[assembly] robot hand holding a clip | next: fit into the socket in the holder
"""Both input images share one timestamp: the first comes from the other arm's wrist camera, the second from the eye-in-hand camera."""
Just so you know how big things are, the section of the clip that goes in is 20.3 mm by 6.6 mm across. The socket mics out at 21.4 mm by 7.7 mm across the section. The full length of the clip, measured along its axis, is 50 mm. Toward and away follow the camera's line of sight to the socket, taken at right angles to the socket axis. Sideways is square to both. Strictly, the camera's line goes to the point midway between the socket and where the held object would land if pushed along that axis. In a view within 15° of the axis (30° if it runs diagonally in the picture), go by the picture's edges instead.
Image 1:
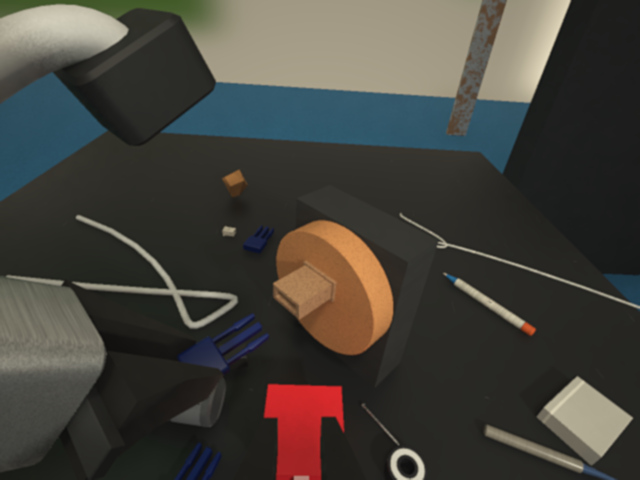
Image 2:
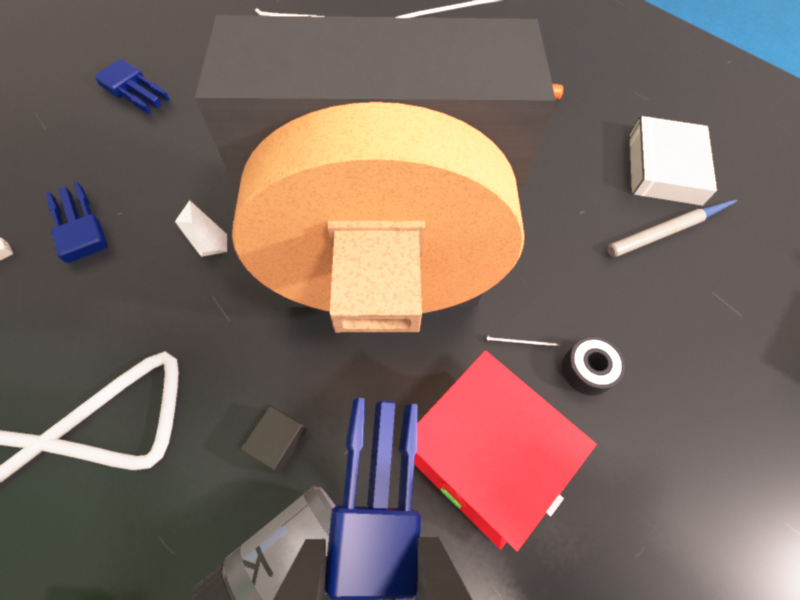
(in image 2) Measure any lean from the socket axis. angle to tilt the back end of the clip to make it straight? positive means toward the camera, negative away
+8°
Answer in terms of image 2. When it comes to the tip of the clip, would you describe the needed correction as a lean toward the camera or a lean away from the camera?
Away
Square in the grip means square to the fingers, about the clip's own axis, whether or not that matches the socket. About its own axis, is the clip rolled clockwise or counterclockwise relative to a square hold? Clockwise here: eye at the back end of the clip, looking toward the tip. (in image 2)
Clockwise
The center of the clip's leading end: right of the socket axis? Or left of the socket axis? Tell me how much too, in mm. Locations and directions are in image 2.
3 mm right
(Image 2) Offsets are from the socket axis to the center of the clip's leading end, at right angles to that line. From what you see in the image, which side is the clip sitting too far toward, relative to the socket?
The right
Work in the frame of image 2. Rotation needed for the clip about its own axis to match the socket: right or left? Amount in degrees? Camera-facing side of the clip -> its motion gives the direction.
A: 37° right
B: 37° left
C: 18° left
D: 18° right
C
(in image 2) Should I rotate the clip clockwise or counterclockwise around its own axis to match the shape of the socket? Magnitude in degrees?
18° counterclockwise
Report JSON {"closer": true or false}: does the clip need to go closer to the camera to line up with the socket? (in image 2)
{"closer": true}
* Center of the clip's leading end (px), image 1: (260, 326)
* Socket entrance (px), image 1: (285, 301)
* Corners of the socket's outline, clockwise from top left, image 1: (275, 288), (296, 305), (296, 314), (275, 296)
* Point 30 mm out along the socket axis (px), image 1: (249, 324)
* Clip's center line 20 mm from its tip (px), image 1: (233, 344)
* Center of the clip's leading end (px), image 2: (385, 402)
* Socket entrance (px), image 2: (376, 323)
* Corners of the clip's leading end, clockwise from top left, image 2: (352, 399), (358, 397), (417, 404), (410, 406)
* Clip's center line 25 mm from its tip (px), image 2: (378, 492)
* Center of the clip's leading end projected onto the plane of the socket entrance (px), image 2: (385, 329)
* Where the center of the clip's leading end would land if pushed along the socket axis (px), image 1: (288, 308)
